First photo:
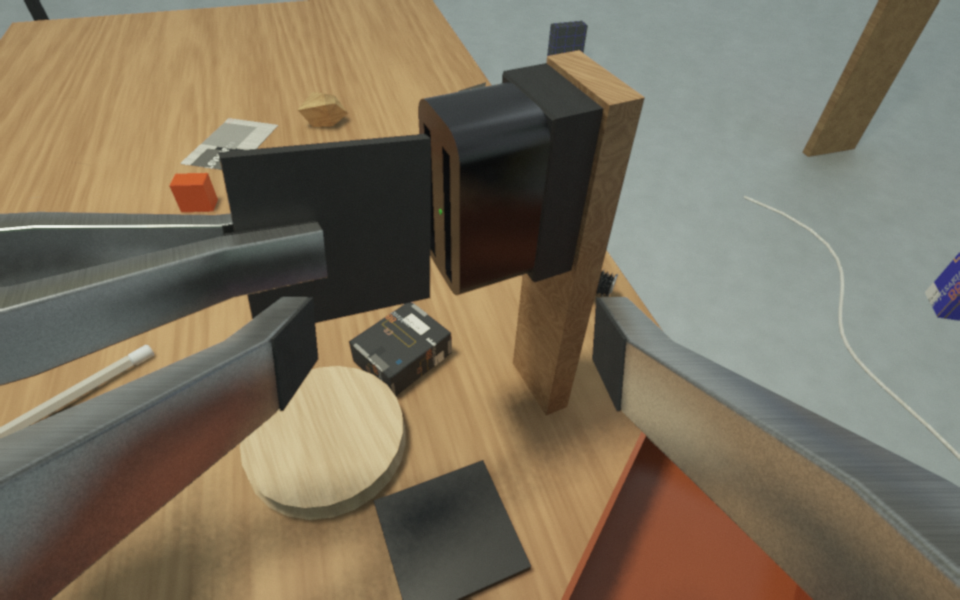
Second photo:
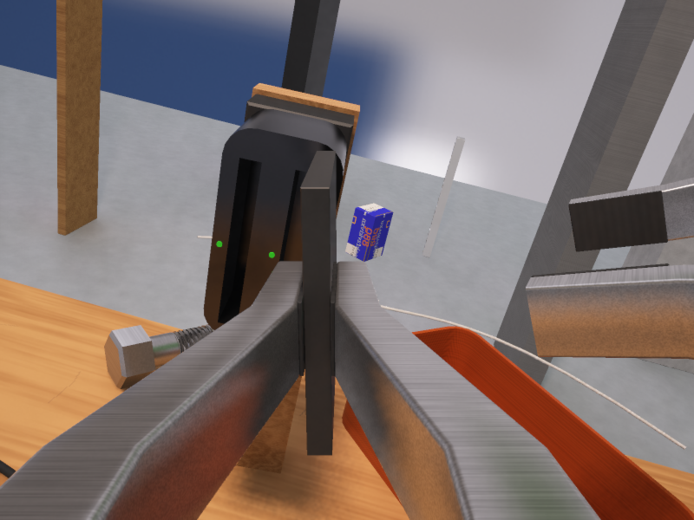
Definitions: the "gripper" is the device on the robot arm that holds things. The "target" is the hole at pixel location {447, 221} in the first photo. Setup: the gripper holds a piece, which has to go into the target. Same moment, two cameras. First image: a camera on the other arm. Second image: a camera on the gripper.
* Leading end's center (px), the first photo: (427, 221)
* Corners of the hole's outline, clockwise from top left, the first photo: (442, 145), (450, 155), (451, 284), (445, 273)
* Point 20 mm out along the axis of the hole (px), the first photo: (398, 234)
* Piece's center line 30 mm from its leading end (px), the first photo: (343, 235)
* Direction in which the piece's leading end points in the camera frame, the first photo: [0.89, -0.20, 0.41]
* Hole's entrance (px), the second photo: (290, 258)
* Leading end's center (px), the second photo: (327, 248)
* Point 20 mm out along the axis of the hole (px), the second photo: (282, 285)
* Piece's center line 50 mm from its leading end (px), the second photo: (320, 309)
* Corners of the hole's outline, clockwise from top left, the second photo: (295, 169), (317, 174), (285, 335), (266, 332)
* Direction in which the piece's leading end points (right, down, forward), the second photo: [0.00, -0.30, 0.95]
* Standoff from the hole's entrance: 12 mm
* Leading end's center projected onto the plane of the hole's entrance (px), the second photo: (329, 233)
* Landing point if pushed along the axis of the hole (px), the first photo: (459, 213)

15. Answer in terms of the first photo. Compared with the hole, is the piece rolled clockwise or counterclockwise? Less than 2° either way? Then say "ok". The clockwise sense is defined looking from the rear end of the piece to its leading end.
Counterclockwise

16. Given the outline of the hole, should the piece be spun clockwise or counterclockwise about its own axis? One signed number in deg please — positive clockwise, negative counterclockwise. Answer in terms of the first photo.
12

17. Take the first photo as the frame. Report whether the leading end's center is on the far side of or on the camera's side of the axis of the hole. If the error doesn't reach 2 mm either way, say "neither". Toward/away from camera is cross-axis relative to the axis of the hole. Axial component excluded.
Camera's side

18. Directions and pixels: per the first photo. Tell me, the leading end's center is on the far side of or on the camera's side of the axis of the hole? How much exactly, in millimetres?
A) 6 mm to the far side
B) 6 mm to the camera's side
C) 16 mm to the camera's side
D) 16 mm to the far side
C

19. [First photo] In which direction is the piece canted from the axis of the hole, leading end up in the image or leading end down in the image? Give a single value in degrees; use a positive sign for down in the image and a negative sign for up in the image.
6

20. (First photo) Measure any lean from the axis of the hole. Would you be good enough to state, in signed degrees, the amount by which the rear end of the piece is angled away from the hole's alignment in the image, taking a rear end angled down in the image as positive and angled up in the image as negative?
-6°

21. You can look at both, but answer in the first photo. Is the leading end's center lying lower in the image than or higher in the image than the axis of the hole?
Higher

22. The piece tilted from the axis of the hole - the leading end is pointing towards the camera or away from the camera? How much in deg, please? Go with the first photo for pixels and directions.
Away, 5°
